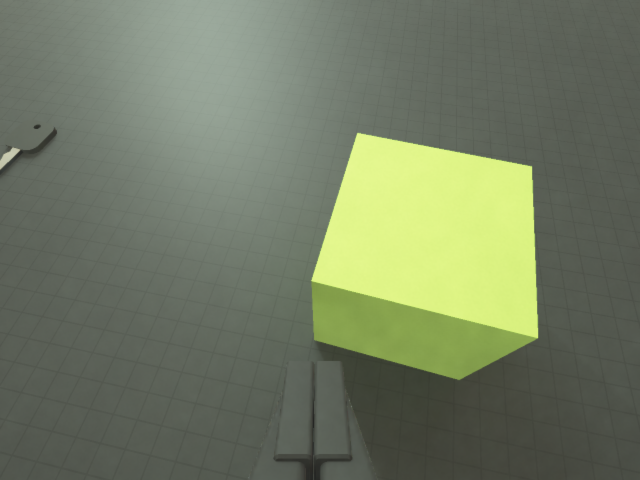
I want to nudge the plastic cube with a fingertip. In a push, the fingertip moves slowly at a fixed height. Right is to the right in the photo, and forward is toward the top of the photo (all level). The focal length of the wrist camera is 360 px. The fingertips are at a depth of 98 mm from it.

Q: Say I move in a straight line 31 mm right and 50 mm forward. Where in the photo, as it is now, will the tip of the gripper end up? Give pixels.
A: [405, 221]

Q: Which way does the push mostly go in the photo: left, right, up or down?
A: up

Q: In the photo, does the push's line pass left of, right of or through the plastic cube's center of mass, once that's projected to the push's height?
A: Left of it

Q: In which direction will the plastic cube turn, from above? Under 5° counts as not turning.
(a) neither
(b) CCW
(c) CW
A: c

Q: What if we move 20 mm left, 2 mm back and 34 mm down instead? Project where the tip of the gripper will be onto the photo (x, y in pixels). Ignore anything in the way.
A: [258, 398]

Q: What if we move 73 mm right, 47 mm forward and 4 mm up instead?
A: [536, 223]

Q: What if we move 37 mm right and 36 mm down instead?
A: [420, 394]
